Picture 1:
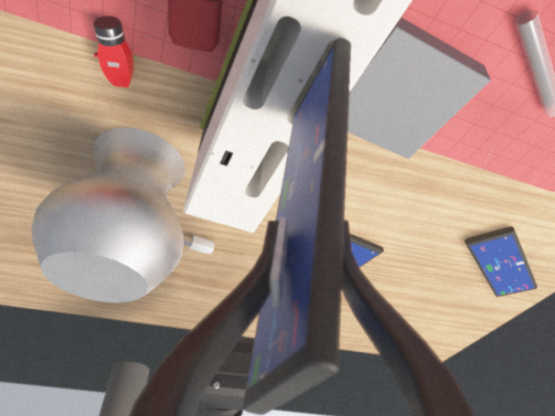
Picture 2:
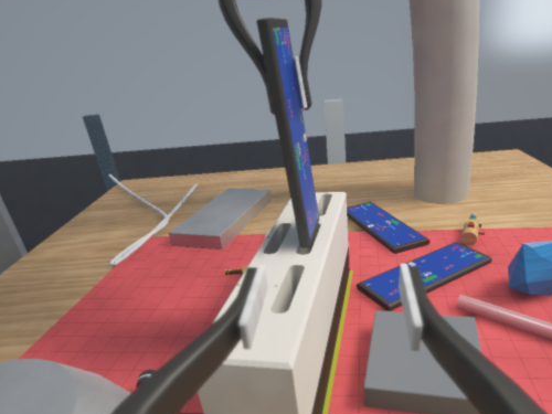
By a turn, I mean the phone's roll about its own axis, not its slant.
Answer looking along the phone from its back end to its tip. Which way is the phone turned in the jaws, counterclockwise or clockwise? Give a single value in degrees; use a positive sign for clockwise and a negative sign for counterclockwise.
27
